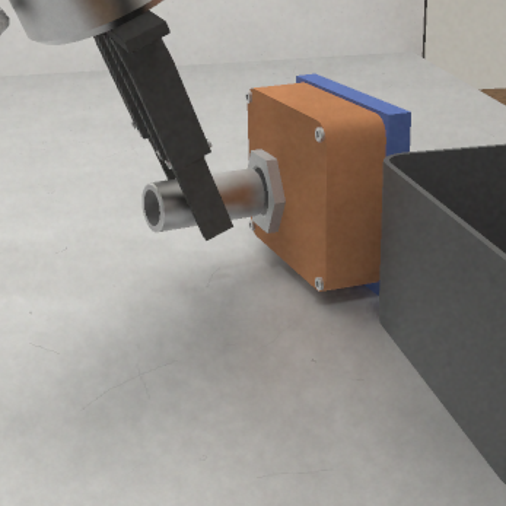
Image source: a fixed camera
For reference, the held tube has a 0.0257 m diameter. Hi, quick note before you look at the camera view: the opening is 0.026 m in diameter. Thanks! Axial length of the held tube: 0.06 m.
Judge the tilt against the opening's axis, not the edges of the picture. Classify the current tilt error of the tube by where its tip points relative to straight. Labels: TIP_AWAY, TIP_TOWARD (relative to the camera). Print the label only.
TIP_AWAY
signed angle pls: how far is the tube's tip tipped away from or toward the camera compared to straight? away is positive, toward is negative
+12°
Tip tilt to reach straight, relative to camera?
12° toward the camera.
